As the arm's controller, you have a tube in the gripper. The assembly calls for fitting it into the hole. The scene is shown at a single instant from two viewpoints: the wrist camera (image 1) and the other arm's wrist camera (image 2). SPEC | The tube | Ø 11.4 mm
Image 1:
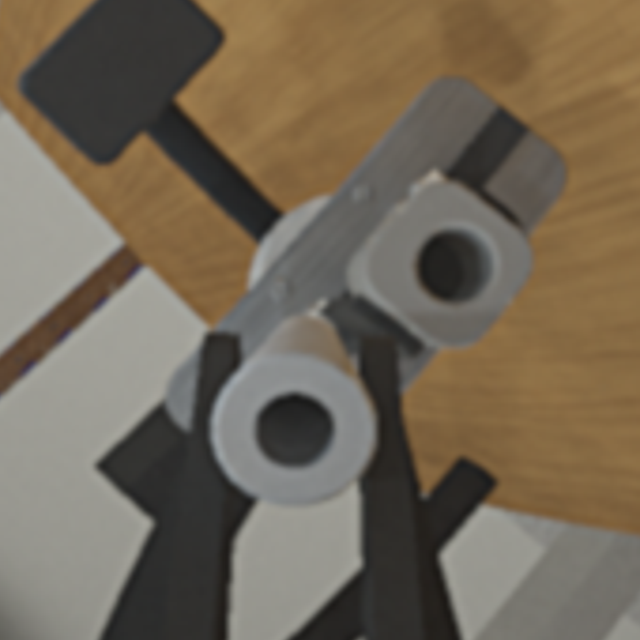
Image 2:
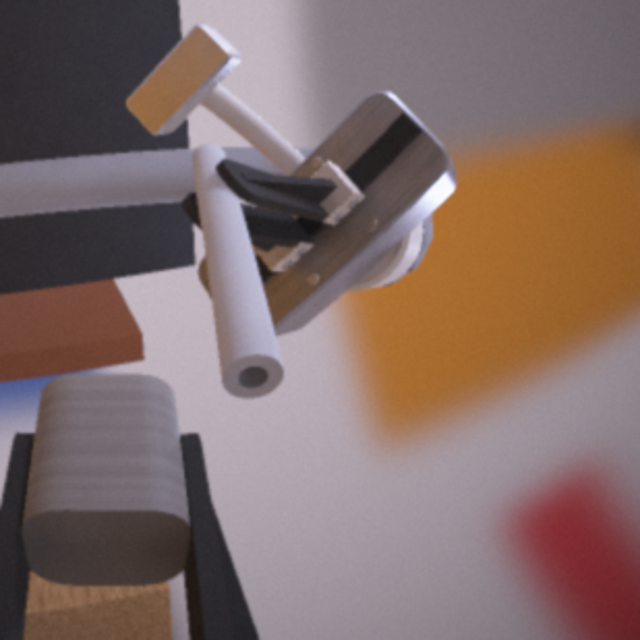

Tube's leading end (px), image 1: [304, 349]
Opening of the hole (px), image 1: [456, 264]
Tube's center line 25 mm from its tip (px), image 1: [303, 359]
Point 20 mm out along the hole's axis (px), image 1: [481, 257]
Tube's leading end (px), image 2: [253, 377]
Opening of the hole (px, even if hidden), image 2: [104, 422]
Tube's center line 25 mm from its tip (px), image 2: [237, 297]
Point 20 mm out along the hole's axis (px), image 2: [105, 354]
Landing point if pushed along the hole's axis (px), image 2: [253, 379]
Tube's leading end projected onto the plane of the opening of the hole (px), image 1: [304, 349]
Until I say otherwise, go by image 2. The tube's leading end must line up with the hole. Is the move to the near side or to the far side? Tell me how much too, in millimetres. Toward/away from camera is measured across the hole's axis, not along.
6 mm to the far side
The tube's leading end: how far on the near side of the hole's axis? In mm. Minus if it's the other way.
6
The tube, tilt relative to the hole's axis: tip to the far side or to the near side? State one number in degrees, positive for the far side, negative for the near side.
1
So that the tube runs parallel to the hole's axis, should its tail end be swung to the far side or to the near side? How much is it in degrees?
1 deg to the far side
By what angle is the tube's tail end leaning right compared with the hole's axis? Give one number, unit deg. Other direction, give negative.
4
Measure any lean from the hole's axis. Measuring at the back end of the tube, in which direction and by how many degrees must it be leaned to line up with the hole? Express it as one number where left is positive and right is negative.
+4°
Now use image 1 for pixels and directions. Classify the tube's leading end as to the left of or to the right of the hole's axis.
Left
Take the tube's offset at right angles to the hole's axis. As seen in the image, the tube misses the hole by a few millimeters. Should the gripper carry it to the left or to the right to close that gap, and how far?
To the right, 25 mm
